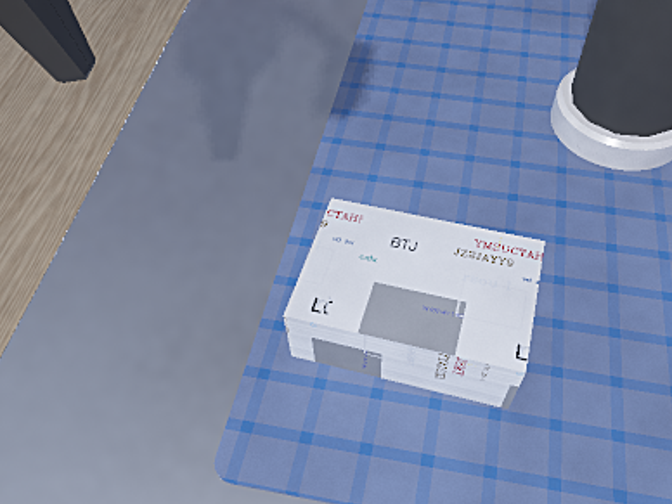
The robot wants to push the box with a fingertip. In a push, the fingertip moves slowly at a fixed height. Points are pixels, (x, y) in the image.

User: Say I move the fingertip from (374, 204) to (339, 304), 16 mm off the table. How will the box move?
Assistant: It slides, and turns counterclockwise by about 40° (seen from above).
